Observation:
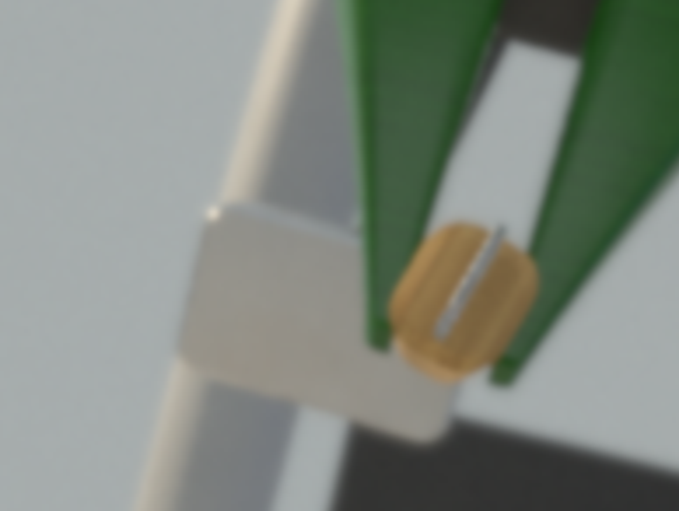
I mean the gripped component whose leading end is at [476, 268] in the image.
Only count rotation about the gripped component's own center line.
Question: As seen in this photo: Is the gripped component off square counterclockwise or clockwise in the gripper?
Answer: clockwise
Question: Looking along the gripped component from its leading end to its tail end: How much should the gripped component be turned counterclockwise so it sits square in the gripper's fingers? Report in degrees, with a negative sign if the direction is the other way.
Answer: +13
